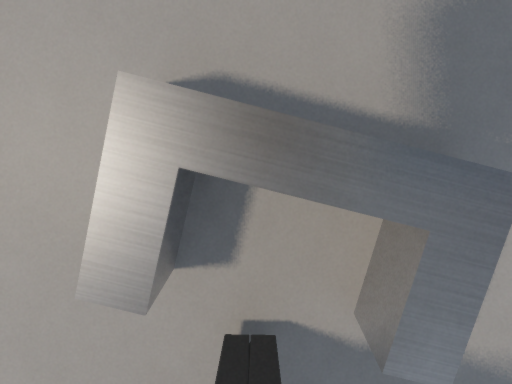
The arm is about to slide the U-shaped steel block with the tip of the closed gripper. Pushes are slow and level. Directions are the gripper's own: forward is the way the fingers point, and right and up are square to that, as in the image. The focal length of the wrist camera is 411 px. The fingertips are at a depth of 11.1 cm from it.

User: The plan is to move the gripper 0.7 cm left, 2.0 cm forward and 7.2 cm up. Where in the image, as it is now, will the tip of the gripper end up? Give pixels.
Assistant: (222, 63)

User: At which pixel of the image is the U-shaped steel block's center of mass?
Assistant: (295, 200)

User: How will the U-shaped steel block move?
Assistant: It slides, and turns clockwise by about 25° (seen from above).
